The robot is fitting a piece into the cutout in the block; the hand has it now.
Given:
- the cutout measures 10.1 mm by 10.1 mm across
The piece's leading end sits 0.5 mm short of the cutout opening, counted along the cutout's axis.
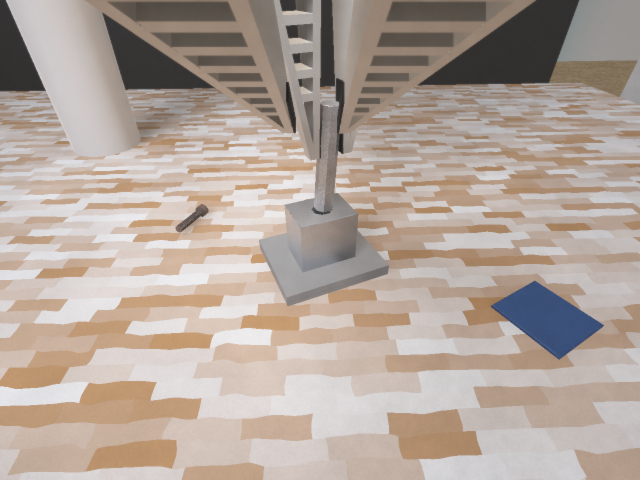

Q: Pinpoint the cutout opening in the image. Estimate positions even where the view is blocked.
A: (321, 209)
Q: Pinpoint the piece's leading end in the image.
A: (323, 207)
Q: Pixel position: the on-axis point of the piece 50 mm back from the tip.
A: (330, 109)
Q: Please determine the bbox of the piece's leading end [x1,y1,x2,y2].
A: [314, 203, 332, 212]
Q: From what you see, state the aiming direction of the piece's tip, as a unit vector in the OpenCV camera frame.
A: [-0.06, 0.81, 0.59]
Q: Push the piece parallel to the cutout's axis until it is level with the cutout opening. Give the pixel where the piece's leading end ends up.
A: (323, 208)
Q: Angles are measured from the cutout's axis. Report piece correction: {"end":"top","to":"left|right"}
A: {"end":"top","to":"left"}
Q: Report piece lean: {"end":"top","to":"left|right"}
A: {"end":"top","to":"right"}
